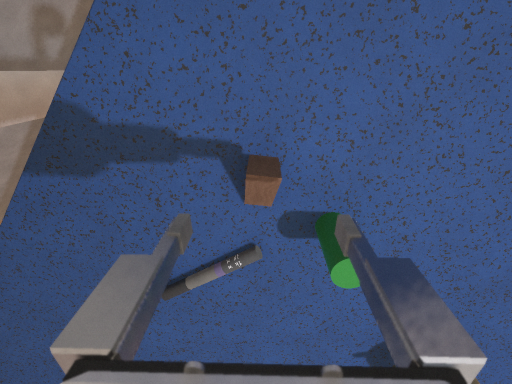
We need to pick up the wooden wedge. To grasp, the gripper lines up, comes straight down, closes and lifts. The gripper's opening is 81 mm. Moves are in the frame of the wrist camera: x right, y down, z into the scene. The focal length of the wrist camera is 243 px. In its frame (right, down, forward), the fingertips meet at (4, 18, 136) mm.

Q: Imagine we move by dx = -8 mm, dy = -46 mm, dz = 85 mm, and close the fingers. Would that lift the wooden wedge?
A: Yes.

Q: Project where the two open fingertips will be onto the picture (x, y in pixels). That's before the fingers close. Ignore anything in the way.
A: (207, 161) and (296, 161)

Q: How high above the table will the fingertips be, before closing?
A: 13 mm

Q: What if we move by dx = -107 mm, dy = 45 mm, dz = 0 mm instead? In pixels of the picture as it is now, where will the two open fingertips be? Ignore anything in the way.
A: (2, 302) and (143, 304)

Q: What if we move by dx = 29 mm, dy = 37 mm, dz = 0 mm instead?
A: (242, 288) and (387, 290)
